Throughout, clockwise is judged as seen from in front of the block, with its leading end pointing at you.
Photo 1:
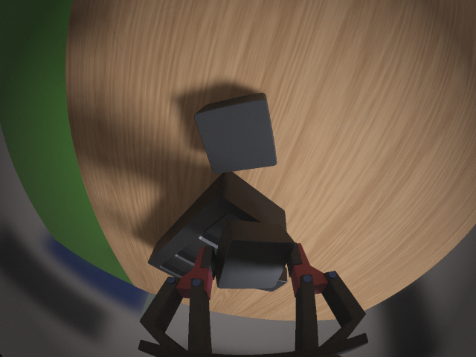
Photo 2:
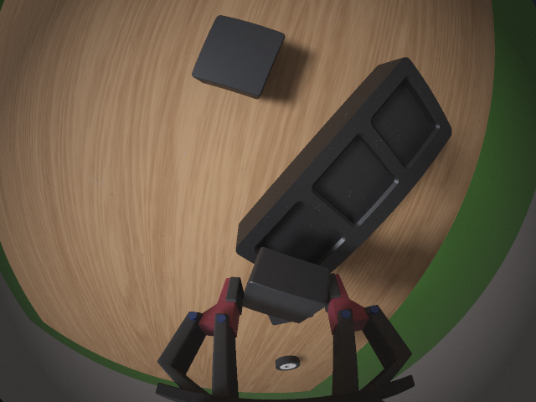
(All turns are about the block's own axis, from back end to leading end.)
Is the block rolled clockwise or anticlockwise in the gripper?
anticlockwise
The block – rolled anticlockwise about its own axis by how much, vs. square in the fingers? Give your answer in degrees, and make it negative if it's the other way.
+18
